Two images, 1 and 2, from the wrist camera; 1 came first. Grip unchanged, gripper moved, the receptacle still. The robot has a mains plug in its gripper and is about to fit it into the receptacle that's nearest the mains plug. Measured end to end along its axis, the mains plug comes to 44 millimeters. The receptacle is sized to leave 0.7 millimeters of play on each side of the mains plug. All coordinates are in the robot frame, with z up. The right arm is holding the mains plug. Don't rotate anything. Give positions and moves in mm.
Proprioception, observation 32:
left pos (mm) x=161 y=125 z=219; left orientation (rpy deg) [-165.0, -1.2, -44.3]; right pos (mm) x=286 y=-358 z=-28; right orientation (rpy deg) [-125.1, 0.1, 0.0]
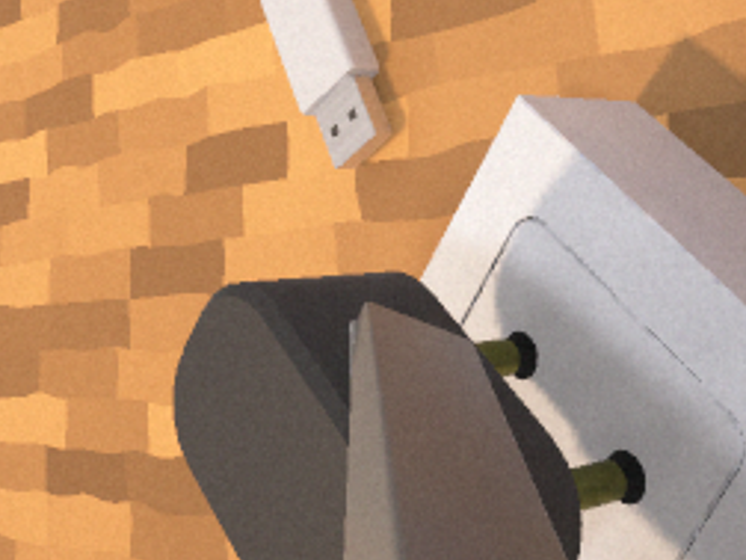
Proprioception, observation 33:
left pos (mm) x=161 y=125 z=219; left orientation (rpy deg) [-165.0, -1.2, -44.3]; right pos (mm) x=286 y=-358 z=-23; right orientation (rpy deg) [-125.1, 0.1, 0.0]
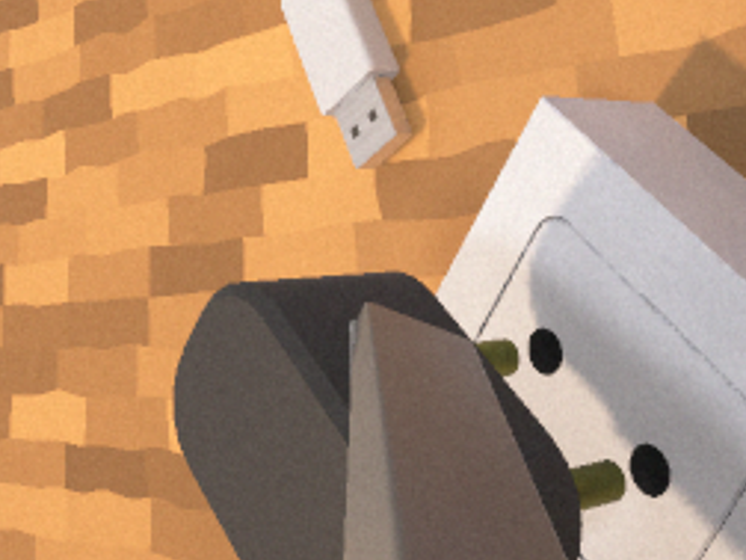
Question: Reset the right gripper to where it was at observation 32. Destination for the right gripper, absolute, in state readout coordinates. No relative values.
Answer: x=286 y=-358 z=-28
